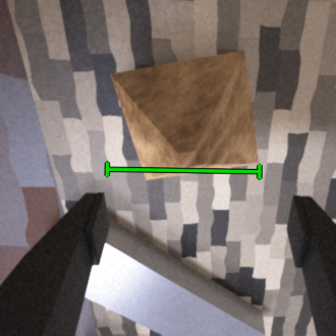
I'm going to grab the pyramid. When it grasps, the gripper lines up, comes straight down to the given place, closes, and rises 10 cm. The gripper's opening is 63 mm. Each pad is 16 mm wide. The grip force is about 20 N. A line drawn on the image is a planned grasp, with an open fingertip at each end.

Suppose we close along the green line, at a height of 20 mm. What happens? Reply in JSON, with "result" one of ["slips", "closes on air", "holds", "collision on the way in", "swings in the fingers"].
{"result": "slips"}
